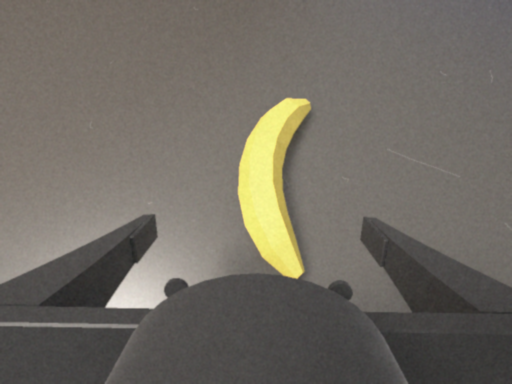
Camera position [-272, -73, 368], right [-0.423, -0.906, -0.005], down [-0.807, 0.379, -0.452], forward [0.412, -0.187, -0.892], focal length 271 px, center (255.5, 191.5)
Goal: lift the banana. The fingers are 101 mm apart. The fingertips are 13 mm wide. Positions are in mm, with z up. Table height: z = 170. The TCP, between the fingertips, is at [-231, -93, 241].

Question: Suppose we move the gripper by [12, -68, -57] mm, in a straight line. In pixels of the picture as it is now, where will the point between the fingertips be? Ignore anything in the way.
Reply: [333, 203]

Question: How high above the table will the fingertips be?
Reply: 14 mm

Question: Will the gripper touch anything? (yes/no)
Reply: yes
